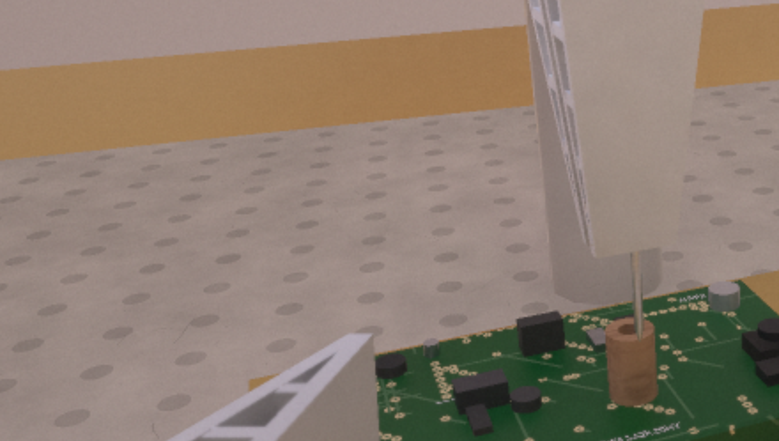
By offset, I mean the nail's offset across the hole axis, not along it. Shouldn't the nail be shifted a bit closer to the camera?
No

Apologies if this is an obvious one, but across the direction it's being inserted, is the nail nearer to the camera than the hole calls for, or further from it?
nearer

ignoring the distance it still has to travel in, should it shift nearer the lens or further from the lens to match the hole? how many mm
further from the lens, 7.1 mm

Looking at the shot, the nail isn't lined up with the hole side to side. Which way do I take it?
Left

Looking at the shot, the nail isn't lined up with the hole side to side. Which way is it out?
Right
